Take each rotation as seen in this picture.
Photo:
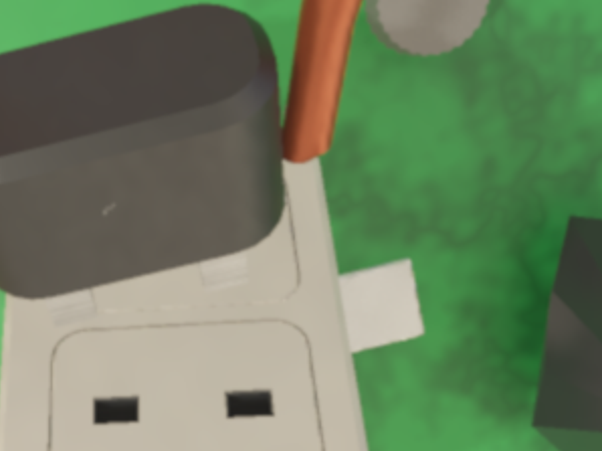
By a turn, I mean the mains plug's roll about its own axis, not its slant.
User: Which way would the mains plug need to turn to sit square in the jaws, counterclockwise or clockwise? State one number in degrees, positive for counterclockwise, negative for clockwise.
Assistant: -9
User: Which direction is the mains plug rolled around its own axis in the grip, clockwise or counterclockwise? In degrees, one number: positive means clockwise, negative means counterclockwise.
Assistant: -9
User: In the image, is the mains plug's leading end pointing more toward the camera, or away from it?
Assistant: Away
